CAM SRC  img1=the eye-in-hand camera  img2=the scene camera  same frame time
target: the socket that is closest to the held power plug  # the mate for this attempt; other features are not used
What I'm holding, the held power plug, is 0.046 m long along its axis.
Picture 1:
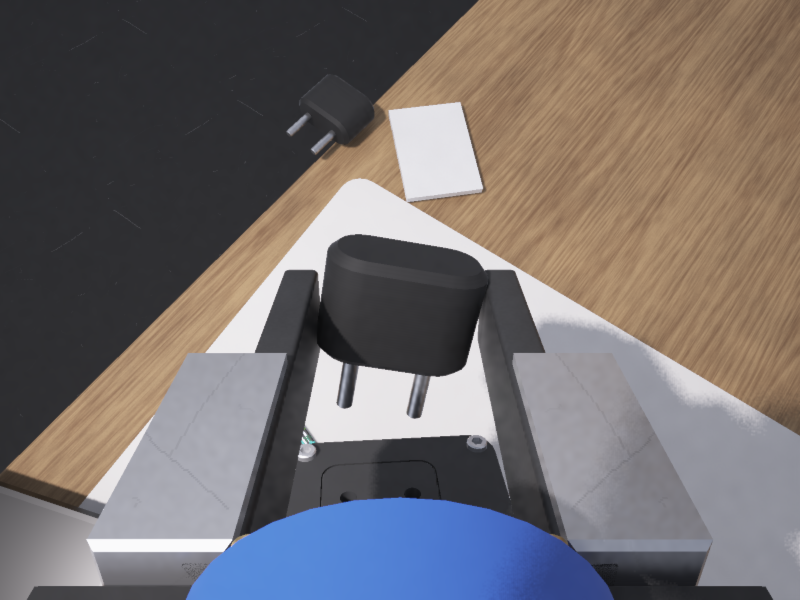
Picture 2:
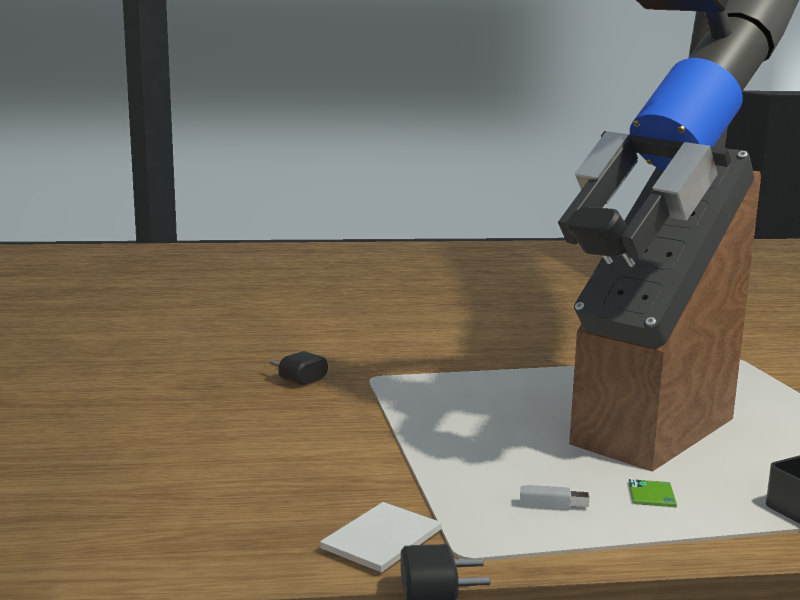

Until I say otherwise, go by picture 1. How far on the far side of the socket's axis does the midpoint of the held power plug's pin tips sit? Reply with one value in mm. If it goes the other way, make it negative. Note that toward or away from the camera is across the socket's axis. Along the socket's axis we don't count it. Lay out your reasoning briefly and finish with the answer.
Picture 1: leading end at [378, 410], socket at [380, 495]
Picture 2: leading end at [621, 263], socket at [632, 294]
Let g be the gap along the axis, d the offset away from picture 1's camera, and s the offset to the right in picture 1
s ≈ 0.0 mm
In picture 1 it looks 22.1 mm out along the axis: 0.7 g + 0.72 d = 22.1
In picture 2 it looks 22.6 mm out along the axis: 0.68 g - 0.54 d + 0.51 s = 22.6
Solving: g = 32.5 mm, d = -0.9 mm
So: -0.9
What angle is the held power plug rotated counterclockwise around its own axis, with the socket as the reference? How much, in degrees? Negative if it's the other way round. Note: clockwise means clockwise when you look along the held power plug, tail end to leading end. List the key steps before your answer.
Across its leading end, its midline runs from [336, 403] to [421, 416]
Matched to the socket, that would run from [336, 405] to [420, 414]
So it's rolled about 4° clockwise
So: -4
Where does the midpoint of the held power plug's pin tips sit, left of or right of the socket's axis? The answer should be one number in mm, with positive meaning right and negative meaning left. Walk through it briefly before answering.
Leading end at [378, 410], socket at [380, 495]
Gap along the axis ≈ 32.6 mm
Pushed straight in, it lands at [380, 498]
Its miss has a component of 0.1 px right
Scale that way ≈ 3.39 px/mm
Offset = 0.1 / 3.39 = 0.0 mm
So: 0.0
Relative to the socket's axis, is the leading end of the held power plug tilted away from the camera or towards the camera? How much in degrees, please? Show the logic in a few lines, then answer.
If it were straight, the held power plug would be seen about 52° from end-on
It's seen about 54° from end-on
Its tail end leans 54 - 52 = 2° away from the camera, so its leading end points towards the camera
So: towards, 2 degrees
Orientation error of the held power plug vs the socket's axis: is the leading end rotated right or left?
left
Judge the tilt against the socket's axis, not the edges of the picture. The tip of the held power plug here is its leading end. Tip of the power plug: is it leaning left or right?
Left.
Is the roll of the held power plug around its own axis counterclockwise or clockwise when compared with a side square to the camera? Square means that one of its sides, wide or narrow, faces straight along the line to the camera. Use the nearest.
counterclockwise
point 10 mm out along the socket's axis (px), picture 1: [380, 470]
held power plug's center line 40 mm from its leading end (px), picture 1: [405, 276]
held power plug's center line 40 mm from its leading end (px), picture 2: [595, 223]
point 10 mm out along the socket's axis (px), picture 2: [628, 285]
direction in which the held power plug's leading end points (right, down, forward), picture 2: [0.55, 0.64, 0.54]
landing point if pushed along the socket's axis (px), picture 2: [633, 293]
